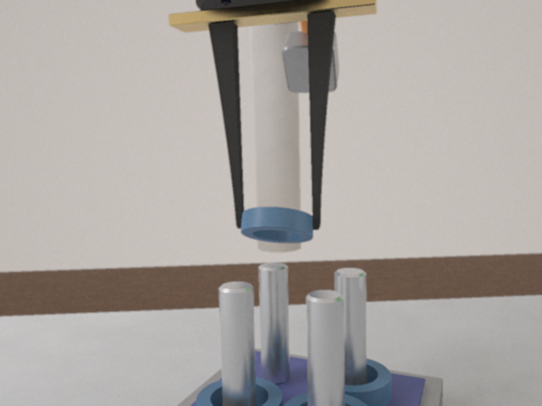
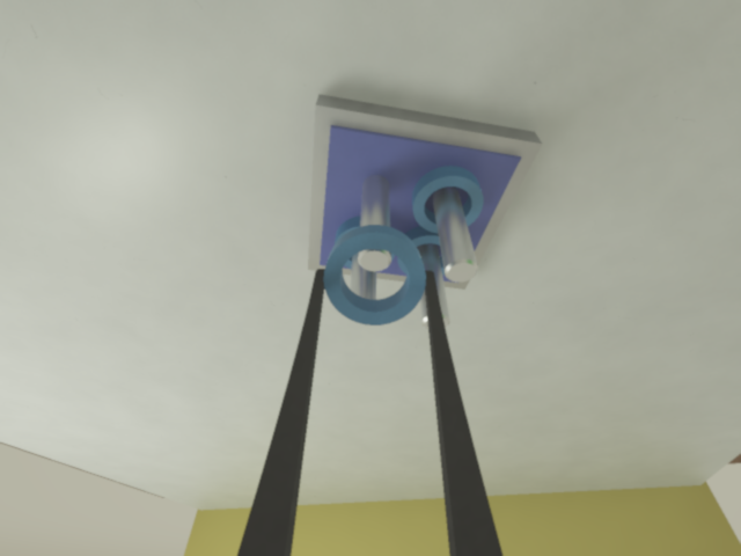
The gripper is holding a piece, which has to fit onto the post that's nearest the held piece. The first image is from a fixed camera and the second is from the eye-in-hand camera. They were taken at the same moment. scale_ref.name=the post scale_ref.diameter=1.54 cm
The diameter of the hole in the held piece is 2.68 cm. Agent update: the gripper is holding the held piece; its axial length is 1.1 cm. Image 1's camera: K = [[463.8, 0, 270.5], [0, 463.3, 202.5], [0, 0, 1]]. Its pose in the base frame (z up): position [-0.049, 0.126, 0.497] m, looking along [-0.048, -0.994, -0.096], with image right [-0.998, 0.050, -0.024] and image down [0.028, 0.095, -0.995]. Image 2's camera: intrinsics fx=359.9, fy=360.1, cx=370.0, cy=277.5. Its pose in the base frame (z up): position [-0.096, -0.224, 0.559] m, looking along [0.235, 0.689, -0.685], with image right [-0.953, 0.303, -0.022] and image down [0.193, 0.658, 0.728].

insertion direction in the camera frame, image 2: [0.02, -0.73, 0.69]
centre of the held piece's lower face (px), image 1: (276, 235)
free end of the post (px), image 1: (273, 265)
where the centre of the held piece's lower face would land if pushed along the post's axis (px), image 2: (375, 247)
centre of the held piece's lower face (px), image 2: (374, 270)
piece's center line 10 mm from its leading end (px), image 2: (374, 280)
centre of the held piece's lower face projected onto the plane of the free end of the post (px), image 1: (277, 261)
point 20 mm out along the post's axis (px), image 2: (373, 294)
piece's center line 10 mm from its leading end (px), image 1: (278, 218)
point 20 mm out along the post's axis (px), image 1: (272, 227)

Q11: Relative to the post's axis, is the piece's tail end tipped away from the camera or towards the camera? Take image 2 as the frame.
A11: towards
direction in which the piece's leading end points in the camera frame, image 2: [0.01, -0.41, 0.91]

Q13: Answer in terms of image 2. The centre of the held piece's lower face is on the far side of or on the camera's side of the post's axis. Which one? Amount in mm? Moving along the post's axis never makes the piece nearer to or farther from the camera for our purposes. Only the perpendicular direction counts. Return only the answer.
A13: camera's side, 8.5 mm

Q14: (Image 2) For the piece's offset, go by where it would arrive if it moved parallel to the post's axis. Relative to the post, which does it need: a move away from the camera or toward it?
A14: away
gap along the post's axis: 14.2 mm
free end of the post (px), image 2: (374, 261)

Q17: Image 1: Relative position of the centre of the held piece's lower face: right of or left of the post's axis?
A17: right

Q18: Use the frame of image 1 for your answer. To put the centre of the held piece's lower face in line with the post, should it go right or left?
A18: left
